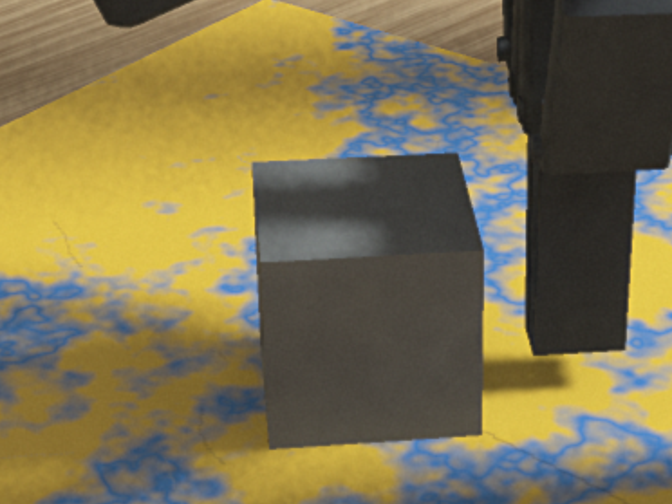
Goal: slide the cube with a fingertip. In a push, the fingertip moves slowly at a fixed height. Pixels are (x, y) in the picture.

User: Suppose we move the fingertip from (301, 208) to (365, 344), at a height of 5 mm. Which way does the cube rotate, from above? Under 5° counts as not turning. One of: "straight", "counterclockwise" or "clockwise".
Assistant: straight
